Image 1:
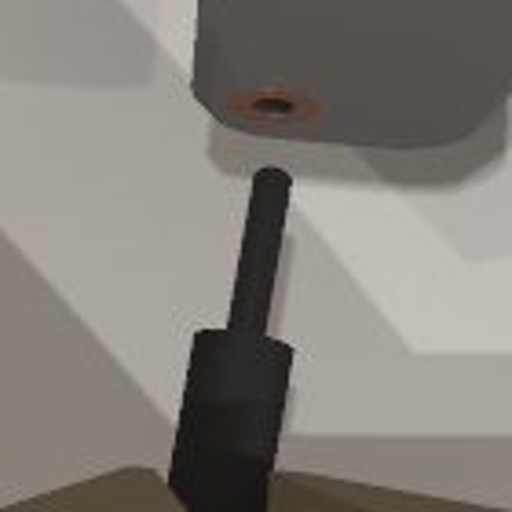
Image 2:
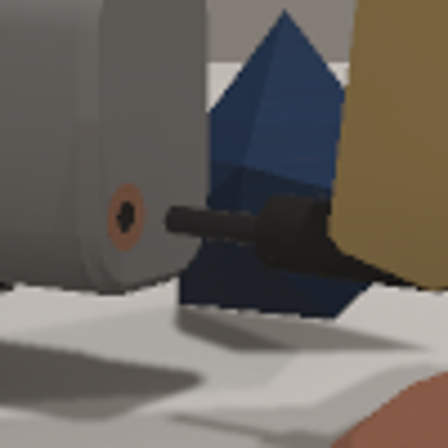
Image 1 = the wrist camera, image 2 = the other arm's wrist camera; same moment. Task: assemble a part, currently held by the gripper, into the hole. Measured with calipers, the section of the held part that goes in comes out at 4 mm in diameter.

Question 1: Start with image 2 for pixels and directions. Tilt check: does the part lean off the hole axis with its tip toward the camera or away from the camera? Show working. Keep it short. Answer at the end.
If it were straight, the part would be seen about 58° from end-on
It's seen about 52° from end-on
Its tail end leans 58 - 52 = 6° toward the camera, so its tip points away from the camera
Answer: away

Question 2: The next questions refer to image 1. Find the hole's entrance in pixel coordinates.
(273, 106)

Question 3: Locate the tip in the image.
(274, 171)

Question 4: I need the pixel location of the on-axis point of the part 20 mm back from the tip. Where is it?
(240, 362)

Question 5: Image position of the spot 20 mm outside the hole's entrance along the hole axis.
(258, 296)

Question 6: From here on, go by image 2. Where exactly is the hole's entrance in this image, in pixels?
(126, 217)

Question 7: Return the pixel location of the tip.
(170, 219)

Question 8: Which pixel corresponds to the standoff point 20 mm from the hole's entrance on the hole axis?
(249, 230)

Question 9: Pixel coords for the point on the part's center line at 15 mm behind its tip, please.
(258, 230)

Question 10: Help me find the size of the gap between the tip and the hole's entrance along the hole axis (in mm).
7.0

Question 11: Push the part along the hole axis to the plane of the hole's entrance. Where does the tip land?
(128, 214)

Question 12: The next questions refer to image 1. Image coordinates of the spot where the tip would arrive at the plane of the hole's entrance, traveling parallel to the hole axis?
(279, 105)
